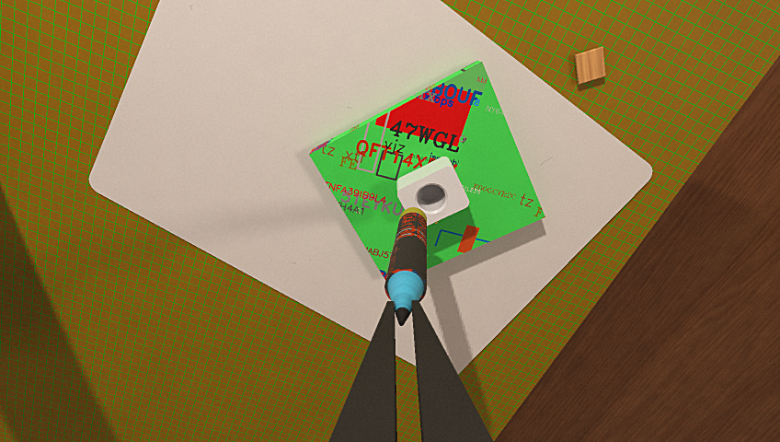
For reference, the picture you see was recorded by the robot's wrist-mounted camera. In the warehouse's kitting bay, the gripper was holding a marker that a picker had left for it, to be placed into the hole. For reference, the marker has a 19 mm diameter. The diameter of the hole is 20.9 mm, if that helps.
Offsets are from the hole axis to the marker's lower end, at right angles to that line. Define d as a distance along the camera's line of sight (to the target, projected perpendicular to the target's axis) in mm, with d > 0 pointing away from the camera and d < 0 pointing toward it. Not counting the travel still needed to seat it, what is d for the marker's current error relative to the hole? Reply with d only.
6.3

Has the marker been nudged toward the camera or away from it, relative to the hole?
Away from it

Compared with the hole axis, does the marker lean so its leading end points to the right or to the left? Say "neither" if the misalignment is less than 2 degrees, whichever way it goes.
right
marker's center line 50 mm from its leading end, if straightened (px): x=417, y=254
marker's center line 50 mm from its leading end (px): x=410, y=243

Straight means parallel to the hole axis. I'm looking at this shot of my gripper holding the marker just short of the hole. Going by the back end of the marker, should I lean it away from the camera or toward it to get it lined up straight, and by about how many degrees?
Away from the camera, 8.6°

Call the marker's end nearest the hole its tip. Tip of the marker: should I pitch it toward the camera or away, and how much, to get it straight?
Toward, 8.6°
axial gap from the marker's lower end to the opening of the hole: 17.1 mm
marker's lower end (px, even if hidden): x=413, y=220

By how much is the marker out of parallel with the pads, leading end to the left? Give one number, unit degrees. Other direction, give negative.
-4.4
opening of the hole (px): x=431, y=198
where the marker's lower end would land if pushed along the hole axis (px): x=412, y=210
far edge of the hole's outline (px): x=433, y=211
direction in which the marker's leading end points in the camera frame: [0.10, -0.27, 0.96]
